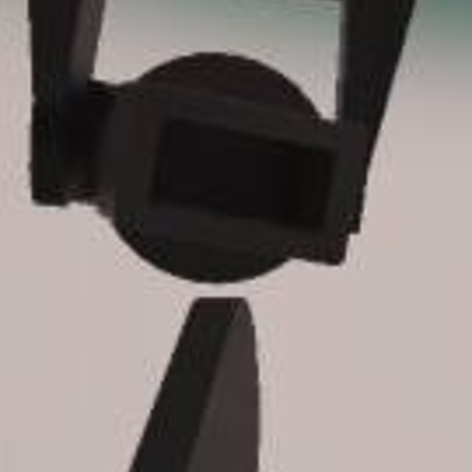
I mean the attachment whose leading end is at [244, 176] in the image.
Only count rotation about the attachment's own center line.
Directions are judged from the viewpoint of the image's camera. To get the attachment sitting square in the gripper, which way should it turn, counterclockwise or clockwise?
counterclockwise
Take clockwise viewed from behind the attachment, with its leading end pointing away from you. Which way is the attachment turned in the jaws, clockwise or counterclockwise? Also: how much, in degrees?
6° counterclockwise
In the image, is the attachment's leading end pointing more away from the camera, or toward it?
toward
